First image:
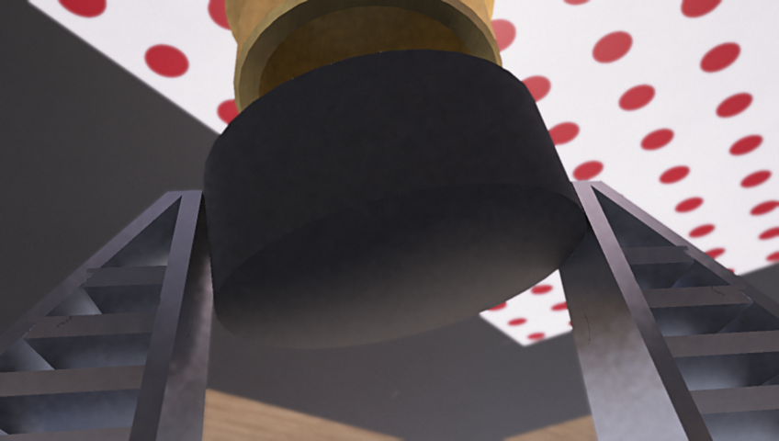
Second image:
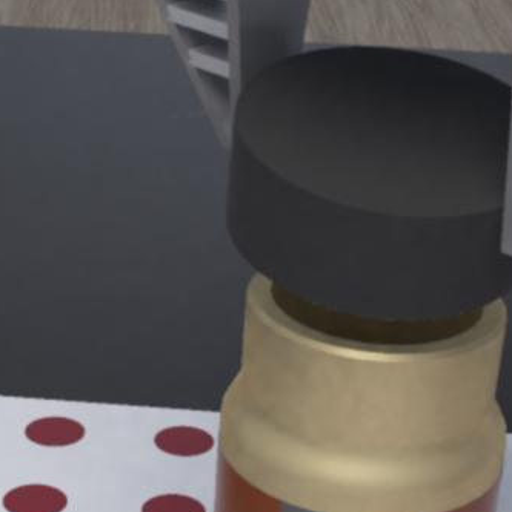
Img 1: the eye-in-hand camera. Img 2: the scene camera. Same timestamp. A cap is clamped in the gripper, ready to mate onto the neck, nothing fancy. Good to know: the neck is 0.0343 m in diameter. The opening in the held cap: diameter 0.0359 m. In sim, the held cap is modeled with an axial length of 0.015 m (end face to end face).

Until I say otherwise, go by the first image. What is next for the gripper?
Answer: Swing the cap's back end 8° left and 8° to the near side, pivoting on its leading end. Move the cap 0.0013 m to the near side. Then push it straight on.
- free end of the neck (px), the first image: (370, 102)
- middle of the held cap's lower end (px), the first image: (376, 169)
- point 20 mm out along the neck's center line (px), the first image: (383, 230)
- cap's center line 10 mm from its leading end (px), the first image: (395, 243)
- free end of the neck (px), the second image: (377, 295)
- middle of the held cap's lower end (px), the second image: (379, 227)
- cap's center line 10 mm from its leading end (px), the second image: (390, 160)
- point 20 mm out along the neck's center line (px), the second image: (393, 152)
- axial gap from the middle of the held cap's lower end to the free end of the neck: 0.0102 m
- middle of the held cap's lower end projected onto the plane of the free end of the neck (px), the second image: (371, 298)
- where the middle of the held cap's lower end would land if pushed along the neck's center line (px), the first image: (370, 109)
